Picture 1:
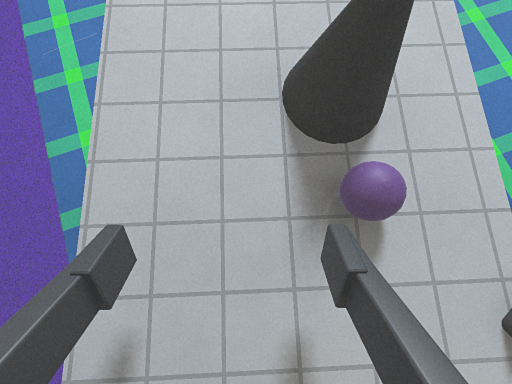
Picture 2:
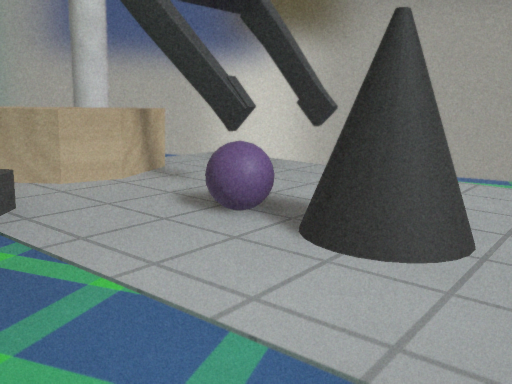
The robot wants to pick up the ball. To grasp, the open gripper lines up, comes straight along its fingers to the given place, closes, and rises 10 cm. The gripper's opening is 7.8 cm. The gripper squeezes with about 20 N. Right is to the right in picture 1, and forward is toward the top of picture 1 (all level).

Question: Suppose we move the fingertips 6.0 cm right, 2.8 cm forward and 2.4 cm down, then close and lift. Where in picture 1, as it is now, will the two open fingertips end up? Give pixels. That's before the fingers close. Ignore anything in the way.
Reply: (272, 188) and (418, 188)

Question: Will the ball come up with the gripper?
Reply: Yes.

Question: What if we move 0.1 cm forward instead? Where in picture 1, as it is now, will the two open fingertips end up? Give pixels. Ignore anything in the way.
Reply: (131, 240) and (323, 239)

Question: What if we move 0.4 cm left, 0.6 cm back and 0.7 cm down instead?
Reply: (129, 257) and (311, 256)
